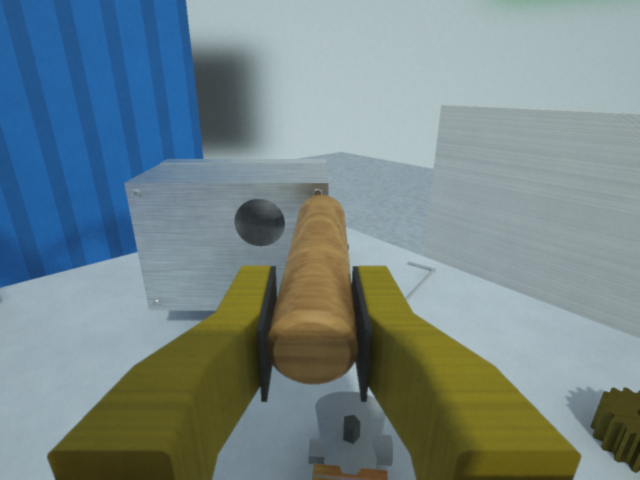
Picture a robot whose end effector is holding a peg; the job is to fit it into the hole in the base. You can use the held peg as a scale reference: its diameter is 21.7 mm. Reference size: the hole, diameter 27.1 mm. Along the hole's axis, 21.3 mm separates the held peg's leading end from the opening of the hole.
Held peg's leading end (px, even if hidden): (321, 215)
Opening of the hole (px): (259, 223)
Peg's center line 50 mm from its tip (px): (318, 263)
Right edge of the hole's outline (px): (284, 227)
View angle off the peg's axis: 19.2 degrees
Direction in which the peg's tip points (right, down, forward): [0.04, -0.38, 0.92]
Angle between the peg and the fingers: 2.4 degrees
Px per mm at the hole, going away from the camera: 1.7
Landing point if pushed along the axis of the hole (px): (320, 202)
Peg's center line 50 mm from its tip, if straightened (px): (324, 263)
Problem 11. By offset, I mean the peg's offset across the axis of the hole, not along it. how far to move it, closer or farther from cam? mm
farther, 17.6 mm
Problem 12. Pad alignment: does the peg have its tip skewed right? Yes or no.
Yes
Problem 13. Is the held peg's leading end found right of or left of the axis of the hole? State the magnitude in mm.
Right, 29.7 mm
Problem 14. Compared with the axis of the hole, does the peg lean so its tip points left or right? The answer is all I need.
Right
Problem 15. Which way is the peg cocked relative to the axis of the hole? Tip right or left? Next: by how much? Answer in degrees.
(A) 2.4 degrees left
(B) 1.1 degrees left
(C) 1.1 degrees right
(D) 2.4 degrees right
D
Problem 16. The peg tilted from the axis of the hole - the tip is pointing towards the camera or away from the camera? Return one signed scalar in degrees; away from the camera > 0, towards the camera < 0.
-0.5
